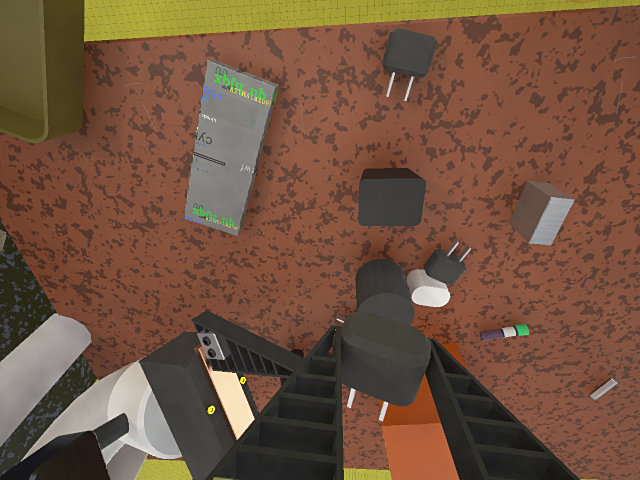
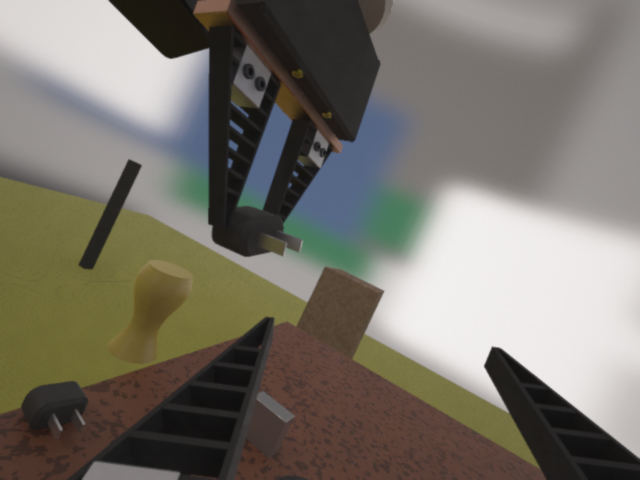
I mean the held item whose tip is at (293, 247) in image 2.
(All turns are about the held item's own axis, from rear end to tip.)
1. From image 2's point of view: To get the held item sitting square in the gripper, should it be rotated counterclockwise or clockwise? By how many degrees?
clockwise, 18°

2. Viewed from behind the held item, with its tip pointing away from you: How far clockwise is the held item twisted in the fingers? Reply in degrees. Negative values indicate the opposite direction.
18

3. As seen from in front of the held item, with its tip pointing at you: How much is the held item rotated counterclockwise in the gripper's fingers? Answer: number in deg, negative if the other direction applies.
18

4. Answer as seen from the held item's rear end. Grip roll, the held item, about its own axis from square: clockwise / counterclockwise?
clockwise
